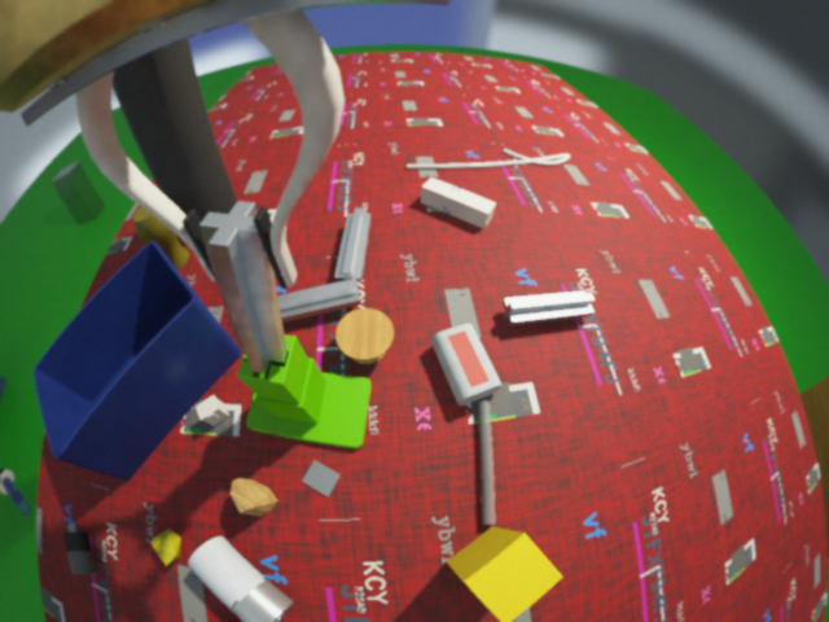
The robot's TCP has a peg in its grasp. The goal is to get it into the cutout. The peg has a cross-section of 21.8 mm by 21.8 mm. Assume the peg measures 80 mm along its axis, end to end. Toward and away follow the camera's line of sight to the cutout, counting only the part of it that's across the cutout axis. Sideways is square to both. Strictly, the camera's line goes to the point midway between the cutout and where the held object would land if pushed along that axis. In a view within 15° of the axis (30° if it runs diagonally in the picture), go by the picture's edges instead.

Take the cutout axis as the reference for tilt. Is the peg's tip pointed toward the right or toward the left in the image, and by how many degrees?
Toward the left, 11°
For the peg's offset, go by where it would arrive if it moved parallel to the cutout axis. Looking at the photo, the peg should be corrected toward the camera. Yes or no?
No
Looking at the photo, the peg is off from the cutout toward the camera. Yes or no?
Yes
